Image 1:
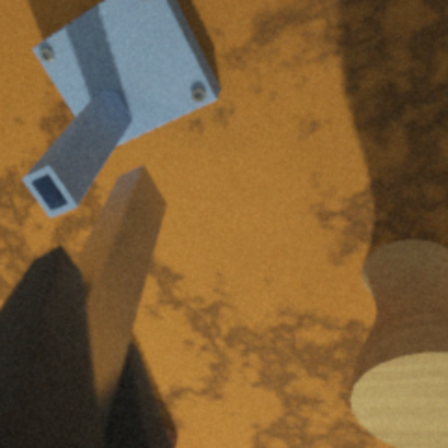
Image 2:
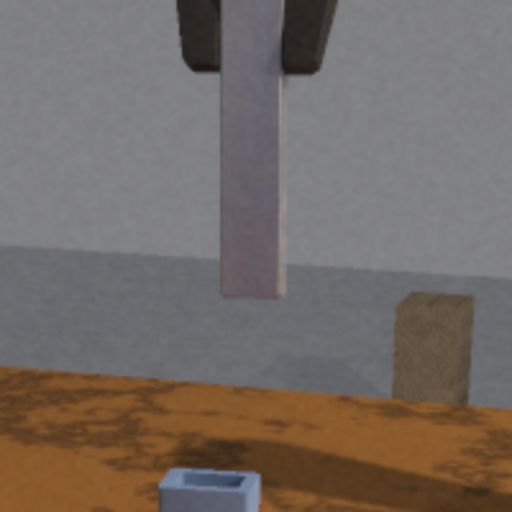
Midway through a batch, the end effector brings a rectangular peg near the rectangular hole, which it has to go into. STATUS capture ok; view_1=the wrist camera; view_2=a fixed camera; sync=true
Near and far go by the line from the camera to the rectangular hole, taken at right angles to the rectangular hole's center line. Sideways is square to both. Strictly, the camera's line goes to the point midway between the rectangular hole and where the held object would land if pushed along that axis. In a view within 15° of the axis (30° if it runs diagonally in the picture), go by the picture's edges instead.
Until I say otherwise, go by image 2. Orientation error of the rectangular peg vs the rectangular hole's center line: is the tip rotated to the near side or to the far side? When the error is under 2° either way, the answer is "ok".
near side

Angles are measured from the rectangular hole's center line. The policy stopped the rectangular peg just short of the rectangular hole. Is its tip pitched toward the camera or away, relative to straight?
Its tip is pitched toward the camera.

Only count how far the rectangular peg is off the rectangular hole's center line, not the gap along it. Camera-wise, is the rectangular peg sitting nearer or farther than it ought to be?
farther

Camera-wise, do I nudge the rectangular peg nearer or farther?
nearer
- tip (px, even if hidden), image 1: (142, 189)
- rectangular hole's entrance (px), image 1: (49, 192)
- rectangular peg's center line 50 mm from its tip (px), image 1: (91, 325)
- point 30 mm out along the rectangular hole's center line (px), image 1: (10, 245)
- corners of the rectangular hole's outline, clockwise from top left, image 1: (30, 181), (48, 173), (69, 203), (51, 211)
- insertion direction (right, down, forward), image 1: [0.32, -0.57, 0.76]
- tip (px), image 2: (253, 297)
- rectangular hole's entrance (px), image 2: (209, 480)
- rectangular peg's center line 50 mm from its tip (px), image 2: (254, 37)
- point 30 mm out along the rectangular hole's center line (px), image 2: (209, 320)
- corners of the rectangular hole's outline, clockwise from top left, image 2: (181, 472), (246, 475), (238, 488), (172, 484)
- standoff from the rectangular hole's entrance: 25.8 mm
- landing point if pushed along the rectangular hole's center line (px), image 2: (252, 419)
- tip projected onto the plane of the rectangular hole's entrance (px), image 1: (164, 144)

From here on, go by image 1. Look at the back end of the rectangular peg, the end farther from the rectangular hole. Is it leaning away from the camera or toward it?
Toward it

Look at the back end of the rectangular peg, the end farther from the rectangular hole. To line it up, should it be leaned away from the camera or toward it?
Away
